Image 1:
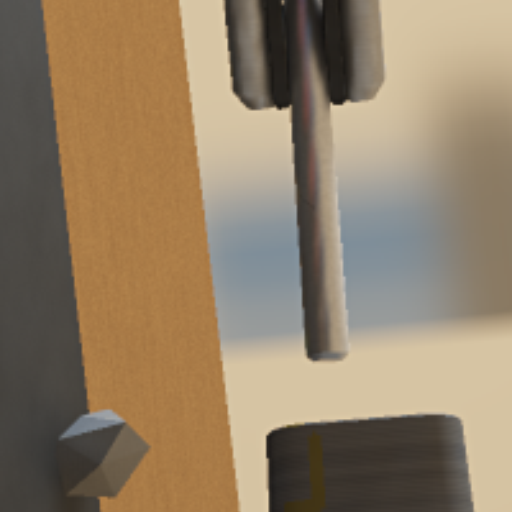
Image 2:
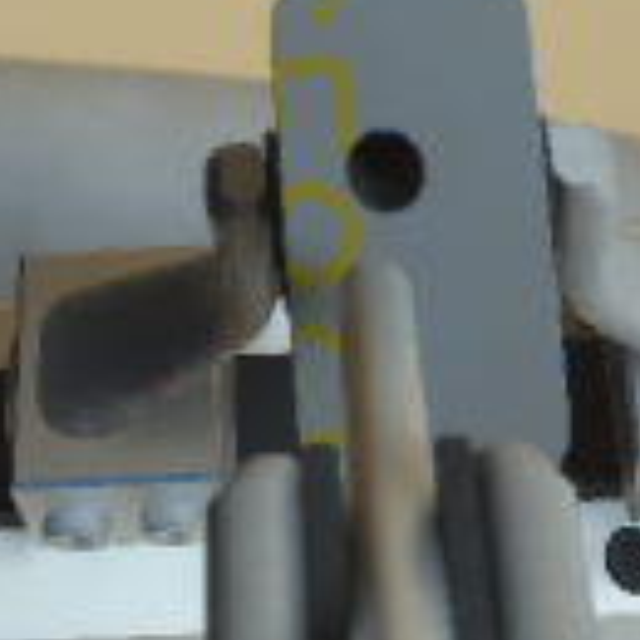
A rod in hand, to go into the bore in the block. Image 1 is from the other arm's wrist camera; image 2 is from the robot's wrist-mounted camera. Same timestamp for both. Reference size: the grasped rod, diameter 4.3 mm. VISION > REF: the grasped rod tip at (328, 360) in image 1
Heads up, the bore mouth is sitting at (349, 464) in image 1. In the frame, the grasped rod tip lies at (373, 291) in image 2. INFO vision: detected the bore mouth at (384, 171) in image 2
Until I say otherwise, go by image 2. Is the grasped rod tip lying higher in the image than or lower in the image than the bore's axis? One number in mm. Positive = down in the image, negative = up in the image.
5.5
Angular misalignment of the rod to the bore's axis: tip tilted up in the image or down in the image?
Up
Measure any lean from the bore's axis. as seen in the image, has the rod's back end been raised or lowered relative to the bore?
it's been lowered.
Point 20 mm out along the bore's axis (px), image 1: (334, 267)
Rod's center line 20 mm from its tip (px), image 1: (314, 161)
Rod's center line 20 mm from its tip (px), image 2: (386, 452)
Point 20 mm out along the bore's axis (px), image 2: (389, 222)
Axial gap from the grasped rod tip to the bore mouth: 8.6 mm
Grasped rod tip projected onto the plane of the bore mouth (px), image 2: (372, 265)
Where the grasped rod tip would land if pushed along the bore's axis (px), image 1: (334, 453)
